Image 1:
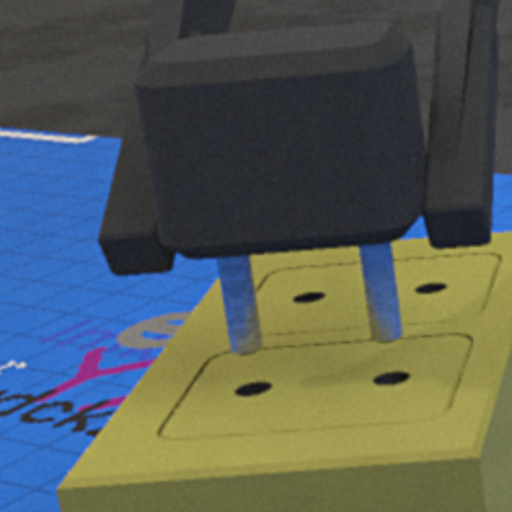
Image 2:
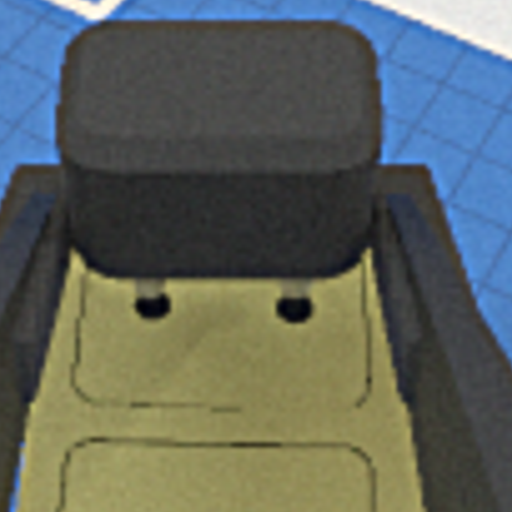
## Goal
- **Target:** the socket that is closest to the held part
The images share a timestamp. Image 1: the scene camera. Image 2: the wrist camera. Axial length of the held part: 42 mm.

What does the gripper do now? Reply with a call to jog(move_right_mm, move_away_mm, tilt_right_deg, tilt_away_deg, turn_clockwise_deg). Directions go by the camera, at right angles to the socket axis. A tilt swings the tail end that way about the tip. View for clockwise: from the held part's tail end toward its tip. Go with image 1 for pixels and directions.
jog(-0.1, -0.2, 0, 0, 1)

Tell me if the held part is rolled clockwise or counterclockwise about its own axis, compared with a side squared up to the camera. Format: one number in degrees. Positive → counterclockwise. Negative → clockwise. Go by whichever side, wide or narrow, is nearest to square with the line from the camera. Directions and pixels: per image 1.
-13

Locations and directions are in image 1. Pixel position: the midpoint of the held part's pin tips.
(317, 344)

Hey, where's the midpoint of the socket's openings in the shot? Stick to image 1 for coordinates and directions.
(322, 383)

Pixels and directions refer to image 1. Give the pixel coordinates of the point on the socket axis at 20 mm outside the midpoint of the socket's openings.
(302, 244)

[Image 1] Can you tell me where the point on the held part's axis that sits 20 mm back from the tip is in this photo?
(297, 203)

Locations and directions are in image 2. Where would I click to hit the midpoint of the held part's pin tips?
(222, 286)

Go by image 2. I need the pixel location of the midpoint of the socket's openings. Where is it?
(223, 306)

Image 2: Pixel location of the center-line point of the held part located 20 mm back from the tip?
(221, 198)

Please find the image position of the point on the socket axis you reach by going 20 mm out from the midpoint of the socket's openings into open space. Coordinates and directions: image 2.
(222, 222)

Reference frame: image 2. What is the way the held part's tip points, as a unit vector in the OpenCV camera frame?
[0.00, 0.67, 0.74]

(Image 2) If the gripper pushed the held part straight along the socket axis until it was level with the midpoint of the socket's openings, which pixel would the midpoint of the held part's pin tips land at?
(223, 308)

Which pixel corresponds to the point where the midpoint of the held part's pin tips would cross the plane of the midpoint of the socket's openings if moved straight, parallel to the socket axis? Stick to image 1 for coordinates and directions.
(323, 383)
